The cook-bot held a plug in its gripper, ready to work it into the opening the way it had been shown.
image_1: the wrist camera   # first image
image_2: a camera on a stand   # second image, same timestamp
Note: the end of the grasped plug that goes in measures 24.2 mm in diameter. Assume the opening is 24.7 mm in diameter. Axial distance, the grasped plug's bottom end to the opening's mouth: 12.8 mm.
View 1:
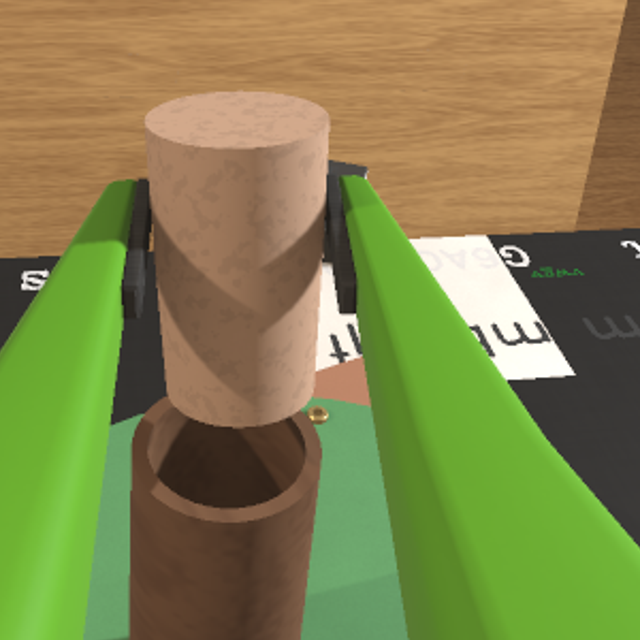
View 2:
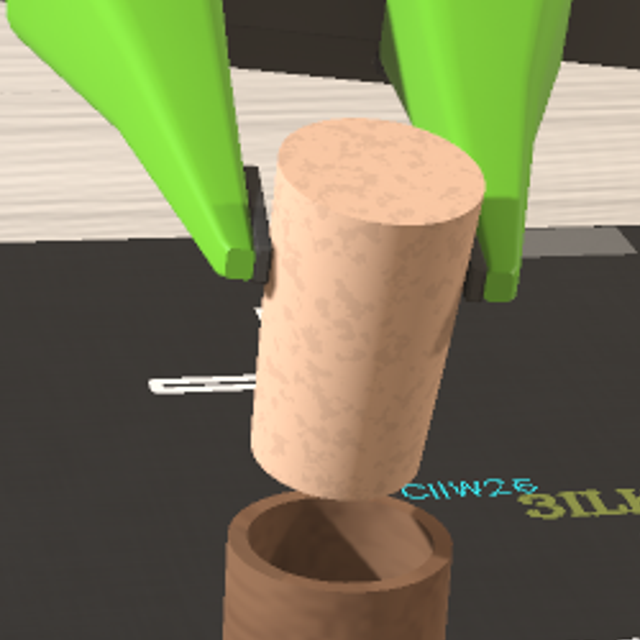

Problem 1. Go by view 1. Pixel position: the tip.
(240, 384)

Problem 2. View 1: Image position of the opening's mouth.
(227, 446)

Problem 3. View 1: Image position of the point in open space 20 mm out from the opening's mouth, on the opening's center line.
(233, 344)

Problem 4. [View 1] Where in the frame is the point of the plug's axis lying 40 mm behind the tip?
(237, 131)

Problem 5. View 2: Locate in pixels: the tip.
(335, 450)

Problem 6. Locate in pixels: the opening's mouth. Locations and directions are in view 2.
(340, 538)

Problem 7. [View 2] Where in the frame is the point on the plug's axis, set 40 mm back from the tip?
(379, 185)

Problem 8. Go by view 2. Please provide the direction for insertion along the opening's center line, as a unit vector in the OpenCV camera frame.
[-0.10, 0.89, 0.45]

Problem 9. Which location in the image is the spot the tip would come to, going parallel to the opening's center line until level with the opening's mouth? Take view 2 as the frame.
(329, 537)

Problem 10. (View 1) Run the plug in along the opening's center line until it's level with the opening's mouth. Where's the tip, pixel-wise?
(236, 448)

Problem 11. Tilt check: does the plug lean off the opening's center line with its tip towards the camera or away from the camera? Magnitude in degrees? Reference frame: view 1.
Towards, 9.2°

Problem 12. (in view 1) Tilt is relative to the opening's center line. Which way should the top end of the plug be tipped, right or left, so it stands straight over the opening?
It should be tipped right.

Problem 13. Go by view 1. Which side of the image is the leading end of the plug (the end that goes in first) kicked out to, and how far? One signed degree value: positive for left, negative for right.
-4.1°

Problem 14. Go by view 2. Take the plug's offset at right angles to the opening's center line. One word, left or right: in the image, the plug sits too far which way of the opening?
left

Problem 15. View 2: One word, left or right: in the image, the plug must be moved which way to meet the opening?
right
